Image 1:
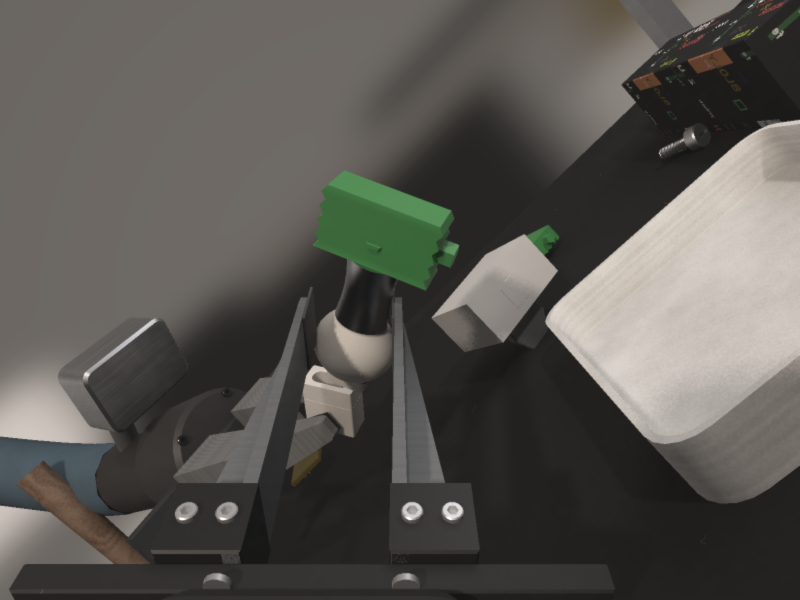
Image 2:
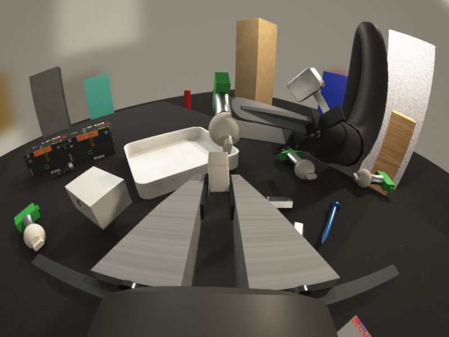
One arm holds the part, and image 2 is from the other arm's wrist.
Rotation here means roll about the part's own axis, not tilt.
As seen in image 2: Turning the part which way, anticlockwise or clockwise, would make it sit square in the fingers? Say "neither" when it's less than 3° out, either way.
Clockwise
